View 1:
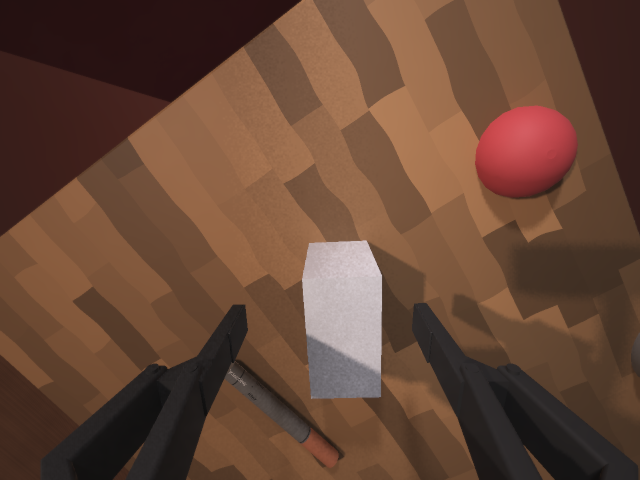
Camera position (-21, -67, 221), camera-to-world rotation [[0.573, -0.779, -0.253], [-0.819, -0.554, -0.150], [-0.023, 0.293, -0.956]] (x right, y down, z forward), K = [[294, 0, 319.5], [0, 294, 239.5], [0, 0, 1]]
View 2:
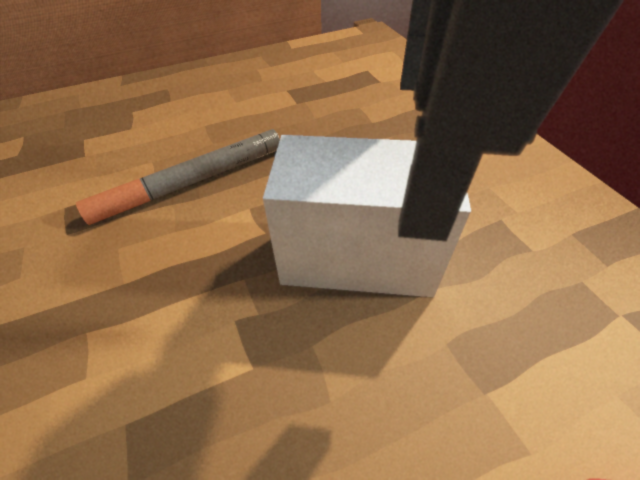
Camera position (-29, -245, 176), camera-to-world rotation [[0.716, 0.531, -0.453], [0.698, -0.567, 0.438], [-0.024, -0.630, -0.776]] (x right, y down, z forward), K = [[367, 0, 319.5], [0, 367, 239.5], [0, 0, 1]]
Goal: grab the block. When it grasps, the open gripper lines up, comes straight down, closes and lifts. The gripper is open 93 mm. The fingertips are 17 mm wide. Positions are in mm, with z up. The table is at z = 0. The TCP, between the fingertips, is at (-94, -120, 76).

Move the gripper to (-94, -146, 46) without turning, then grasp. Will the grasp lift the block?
Yes.

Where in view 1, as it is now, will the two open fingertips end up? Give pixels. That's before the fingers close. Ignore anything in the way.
(290, 313) and (429, 312)
